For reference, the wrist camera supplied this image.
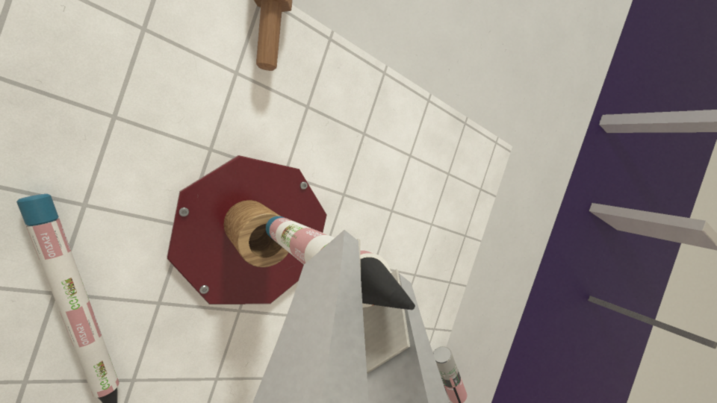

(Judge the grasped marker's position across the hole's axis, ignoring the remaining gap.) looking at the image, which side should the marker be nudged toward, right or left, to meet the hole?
left
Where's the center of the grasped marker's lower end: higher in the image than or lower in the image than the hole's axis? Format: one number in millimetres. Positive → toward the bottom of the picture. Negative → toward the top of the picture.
-7.7
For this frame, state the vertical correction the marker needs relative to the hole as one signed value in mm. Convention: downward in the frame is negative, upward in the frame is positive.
-7.7 mm
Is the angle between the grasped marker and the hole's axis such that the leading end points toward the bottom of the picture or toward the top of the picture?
down
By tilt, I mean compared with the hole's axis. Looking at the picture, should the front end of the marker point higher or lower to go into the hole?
higher
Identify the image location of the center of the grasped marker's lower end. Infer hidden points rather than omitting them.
x=277, y=227
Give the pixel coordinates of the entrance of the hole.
x=266, y=240
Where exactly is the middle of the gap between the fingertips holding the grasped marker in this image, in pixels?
x=358, y=270
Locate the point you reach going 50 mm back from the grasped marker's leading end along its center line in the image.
x=297, y=239
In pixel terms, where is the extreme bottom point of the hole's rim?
x=267, y=257
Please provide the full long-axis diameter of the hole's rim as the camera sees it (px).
37 px
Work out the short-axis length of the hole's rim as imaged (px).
33 px
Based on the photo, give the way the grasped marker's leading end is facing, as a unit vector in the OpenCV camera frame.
[-0.40, -0.04, 0.92]
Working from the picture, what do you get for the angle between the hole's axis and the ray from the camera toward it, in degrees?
22.5°
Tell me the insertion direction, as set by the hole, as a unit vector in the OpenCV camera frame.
[-0.51, -0.17, 0.84]
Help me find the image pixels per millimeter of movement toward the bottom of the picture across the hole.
1.6
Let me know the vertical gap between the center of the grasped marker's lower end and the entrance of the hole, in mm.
2.1 mm
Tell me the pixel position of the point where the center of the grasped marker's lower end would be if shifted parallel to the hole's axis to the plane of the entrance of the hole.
x=276, y=226
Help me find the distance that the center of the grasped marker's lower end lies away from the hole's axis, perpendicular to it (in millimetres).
9.7 mm
